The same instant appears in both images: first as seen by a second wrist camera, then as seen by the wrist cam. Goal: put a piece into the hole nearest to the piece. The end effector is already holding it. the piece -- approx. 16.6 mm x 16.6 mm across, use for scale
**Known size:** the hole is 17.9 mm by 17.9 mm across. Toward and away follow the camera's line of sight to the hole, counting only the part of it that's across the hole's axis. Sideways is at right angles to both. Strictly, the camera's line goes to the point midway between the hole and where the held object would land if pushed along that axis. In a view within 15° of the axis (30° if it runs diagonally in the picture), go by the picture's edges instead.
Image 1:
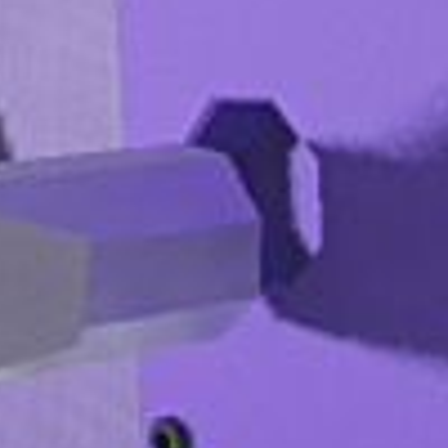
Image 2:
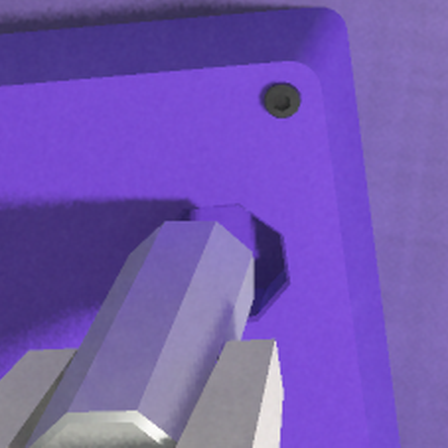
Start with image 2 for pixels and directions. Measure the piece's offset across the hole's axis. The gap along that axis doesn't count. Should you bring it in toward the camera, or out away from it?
Out away from it

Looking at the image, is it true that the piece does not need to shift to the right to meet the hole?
No

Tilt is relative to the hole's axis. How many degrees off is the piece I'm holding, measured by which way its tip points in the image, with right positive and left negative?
-2.6°

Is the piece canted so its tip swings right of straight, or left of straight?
Left

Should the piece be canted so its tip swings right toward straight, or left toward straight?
Right
